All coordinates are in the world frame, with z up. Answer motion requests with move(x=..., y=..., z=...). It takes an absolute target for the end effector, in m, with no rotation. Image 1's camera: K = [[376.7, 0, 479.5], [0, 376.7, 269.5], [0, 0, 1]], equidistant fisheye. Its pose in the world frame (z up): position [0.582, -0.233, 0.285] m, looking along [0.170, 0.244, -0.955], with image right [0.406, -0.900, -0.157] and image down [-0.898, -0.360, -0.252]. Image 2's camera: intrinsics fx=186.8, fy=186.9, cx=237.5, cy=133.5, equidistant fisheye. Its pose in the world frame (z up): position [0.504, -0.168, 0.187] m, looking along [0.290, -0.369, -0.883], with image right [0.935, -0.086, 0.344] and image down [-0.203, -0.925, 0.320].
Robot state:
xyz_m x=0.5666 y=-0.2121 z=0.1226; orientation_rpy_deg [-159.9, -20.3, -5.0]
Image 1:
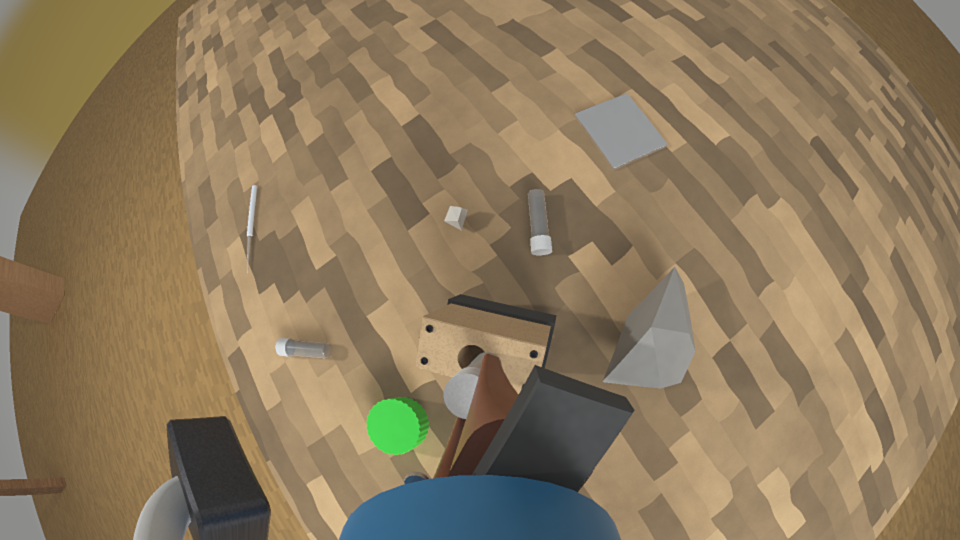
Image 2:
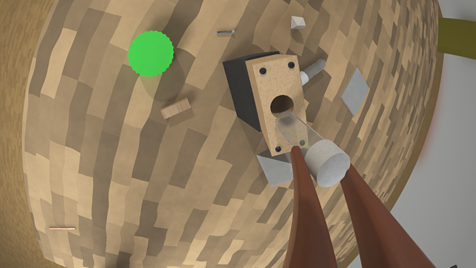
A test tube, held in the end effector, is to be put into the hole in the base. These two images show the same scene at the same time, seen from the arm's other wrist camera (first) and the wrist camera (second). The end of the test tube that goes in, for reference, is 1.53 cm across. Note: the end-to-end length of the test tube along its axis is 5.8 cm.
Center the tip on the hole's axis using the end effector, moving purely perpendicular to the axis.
move(x=0.5652, y=-0.2029, z=0.1227)
